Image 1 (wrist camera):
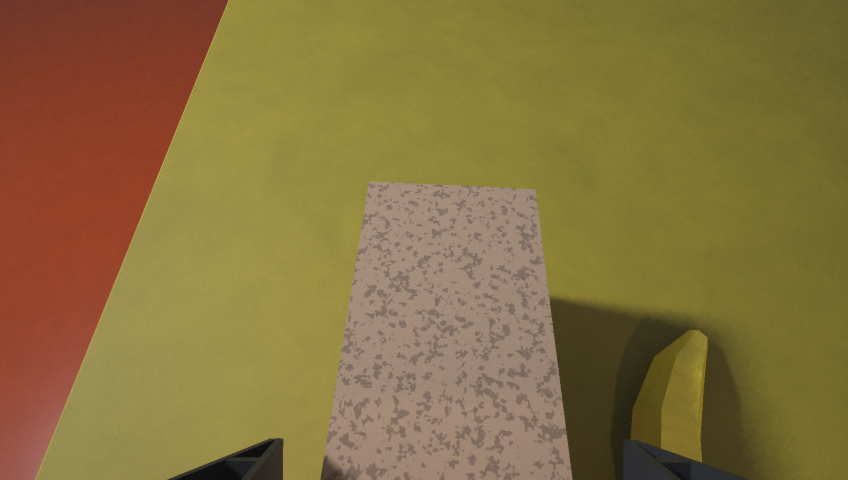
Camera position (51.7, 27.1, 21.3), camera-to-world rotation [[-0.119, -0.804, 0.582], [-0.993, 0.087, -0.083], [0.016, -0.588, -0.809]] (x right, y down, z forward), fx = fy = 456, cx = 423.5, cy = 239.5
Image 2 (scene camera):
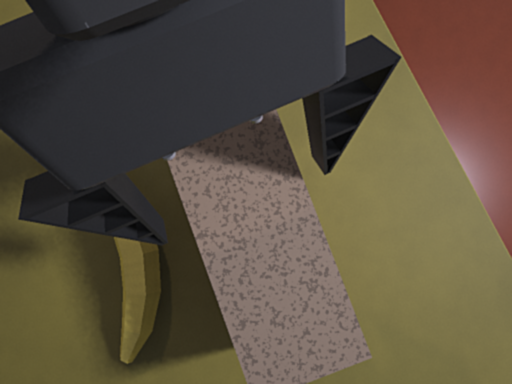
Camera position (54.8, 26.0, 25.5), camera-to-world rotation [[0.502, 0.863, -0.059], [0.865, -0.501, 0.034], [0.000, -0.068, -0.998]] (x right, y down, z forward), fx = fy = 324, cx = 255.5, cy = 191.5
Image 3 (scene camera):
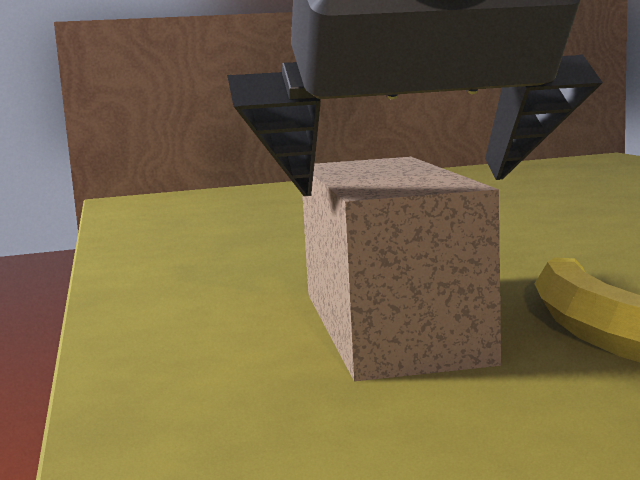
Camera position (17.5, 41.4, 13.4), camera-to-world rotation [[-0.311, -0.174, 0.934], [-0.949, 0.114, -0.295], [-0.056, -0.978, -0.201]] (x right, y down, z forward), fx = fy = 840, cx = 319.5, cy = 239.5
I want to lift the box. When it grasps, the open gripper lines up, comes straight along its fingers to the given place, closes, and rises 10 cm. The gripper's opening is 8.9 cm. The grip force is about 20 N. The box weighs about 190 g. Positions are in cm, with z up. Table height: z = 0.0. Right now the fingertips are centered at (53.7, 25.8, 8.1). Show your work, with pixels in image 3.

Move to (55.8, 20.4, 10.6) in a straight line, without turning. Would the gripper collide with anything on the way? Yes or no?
Path of the gripper's tip: (401, 176) to (481, 113)
Height above the table: 8.1 cm to 10.6 cm
Nothing is in the way.
Answer: No
